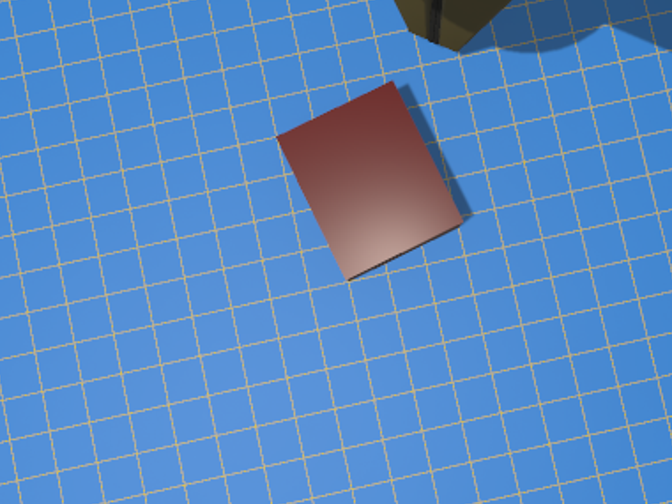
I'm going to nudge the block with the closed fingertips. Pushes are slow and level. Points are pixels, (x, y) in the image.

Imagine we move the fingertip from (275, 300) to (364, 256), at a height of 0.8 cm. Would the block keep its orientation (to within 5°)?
No.
